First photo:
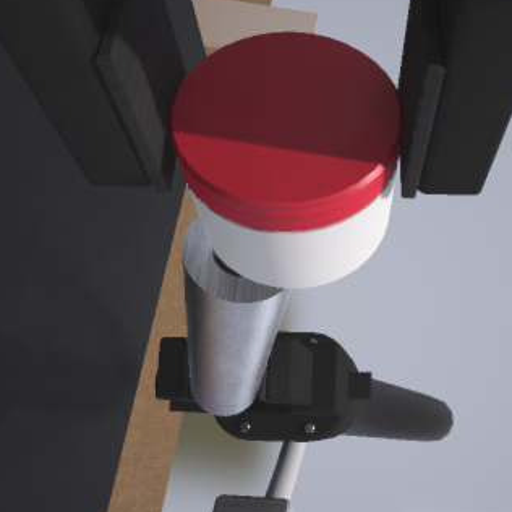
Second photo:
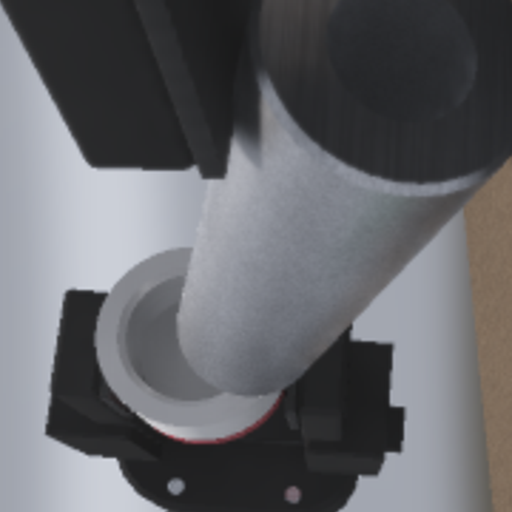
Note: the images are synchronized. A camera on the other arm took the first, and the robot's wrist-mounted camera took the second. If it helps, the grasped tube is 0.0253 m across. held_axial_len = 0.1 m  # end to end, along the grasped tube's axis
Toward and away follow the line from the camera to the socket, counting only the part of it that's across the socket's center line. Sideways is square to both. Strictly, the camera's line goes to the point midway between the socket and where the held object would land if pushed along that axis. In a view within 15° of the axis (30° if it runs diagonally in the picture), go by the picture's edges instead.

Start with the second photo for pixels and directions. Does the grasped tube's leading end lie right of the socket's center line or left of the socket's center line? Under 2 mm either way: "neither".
Right
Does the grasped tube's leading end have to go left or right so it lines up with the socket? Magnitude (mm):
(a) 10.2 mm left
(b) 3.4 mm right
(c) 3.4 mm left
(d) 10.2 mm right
a
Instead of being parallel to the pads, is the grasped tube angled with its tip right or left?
Left
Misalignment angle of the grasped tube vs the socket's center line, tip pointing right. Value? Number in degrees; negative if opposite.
-10
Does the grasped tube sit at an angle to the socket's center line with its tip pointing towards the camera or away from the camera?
Away
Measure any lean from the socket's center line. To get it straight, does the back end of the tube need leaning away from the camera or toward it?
Away from the camera
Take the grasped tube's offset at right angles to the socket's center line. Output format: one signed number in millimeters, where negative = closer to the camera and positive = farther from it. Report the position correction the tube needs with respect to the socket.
7.3
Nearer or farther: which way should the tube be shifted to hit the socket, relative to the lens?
Farther
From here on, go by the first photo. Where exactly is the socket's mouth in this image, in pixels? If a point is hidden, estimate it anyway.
(295, 205)
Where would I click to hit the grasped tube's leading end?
(242, 250)
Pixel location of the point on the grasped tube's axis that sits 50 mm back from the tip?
(231, 335)
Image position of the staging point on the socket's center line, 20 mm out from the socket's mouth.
(300, 258)
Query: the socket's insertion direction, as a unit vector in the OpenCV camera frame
[0.02, -0.43, -0.90]
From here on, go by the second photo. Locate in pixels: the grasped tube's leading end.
(249, 327)
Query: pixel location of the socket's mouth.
(192, 335)
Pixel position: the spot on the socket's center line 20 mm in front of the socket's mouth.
(175, 307)
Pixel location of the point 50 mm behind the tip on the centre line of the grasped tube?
(298, 239)
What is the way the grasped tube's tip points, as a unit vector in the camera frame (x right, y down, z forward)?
[-0.33, 0.19, 0.93]
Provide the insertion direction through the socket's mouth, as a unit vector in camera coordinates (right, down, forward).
[-0.12, 0.21, 0.97]
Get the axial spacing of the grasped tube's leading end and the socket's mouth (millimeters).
15.2 mm
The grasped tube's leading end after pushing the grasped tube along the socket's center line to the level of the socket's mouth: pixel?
(256, 346)
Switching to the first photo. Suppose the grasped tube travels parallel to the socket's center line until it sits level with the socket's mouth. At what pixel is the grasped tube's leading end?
(230, 209)
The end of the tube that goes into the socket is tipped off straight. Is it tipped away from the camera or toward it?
toward
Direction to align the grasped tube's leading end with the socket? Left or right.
Right
